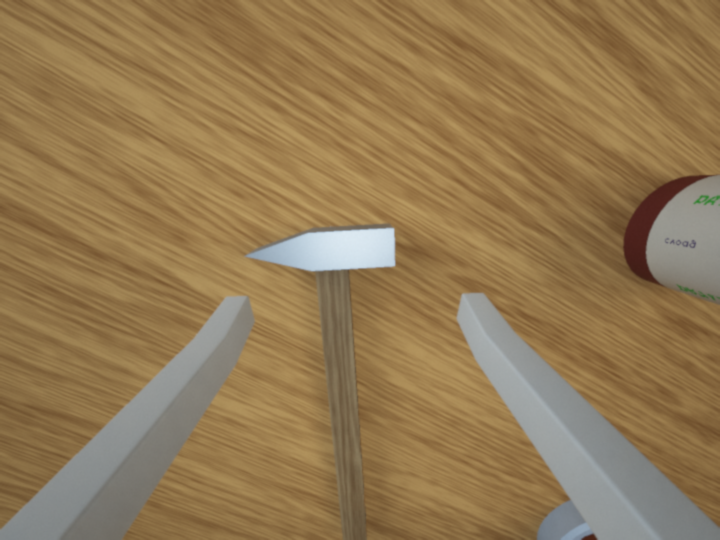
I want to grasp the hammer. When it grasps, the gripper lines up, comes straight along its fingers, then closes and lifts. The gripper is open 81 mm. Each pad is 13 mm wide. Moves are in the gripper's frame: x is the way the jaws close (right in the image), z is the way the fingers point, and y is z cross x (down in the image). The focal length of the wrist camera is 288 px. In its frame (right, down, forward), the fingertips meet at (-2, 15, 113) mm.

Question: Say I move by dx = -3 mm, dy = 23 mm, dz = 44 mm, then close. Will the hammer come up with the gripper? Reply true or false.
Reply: false
